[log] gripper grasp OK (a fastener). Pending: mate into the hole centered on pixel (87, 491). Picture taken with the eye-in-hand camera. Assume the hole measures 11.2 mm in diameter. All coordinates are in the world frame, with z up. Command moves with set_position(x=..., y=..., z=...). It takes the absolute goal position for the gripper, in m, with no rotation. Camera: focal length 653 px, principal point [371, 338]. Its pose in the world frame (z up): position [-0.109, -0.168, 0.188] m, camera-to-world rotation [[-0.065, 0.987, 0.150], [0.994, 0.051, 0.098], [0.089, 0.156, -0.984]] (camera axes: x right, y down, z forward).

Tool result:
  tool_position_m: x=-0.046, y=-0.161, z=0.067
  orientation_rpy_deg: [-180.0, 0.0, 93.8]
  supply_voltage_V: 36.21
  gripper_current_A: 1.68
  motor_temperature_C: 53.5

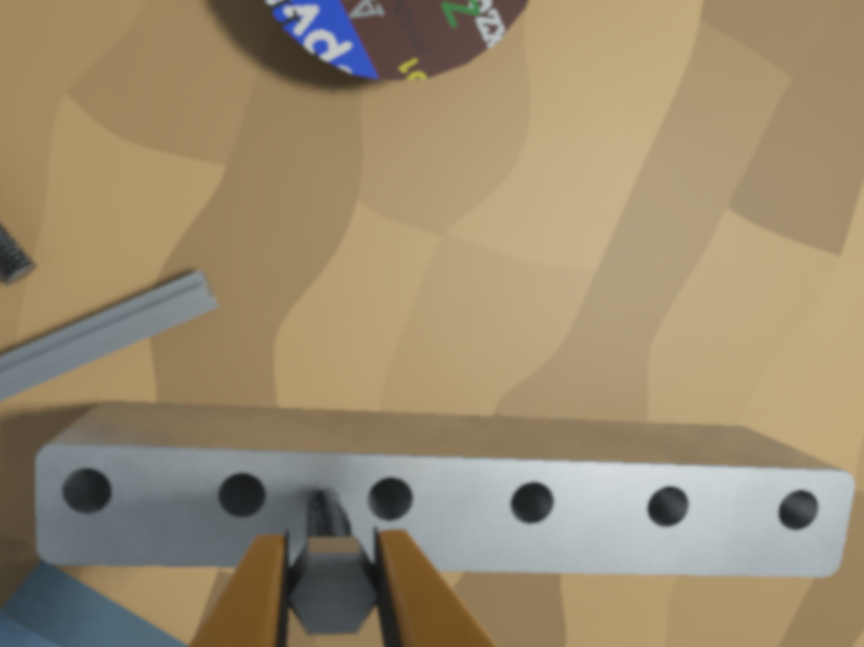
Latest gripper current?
1.68 A
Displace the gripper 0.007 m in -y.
set_position(x=-0.046, y=-0.168, z=0.067)
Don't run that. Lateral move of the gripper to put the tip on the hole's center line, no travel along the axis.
set_position(x=-0.048, y=-0.216, z=0.067)
